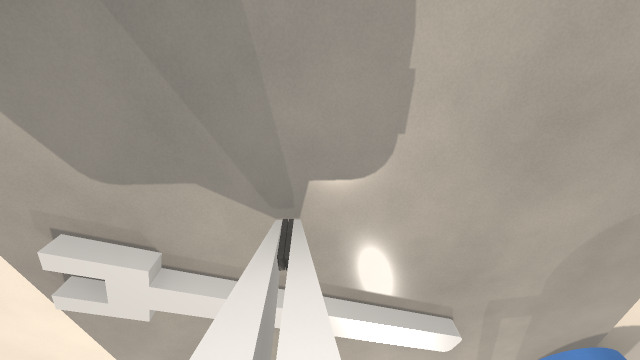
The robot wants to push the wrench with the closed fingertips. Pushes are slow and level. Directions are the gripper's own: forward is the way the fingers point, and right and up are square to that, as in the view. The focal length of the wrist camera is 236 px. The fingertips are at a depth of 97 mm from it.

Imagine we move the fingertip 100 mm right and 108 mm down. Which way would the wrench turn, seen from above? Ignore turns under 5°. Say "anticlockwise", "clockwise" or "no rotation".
clockwise

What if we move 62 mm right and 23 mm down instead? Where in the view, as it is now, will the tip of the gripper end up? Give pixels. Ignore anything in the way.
[425, 259]
